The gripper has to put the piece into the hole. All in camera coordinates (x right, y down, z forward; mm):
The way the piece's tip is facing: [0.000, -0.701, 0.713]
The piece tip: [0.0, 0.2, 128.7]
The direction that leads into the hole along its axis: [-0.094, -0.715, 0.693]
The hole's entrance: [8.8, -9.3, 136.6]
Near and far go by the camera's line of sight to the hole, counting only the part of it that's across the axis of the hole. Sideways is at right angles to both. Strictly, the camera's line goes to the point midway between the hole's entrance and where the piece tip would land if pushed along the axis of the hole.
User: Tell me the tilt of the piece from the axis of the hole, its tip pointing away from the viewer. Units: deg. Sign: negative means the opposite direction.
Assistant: +2
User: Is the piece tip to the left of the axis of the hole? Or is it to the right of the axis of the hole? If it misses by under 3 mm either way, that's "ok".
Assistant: Left
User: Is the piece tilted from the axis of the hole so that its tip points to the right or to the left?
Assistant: Right
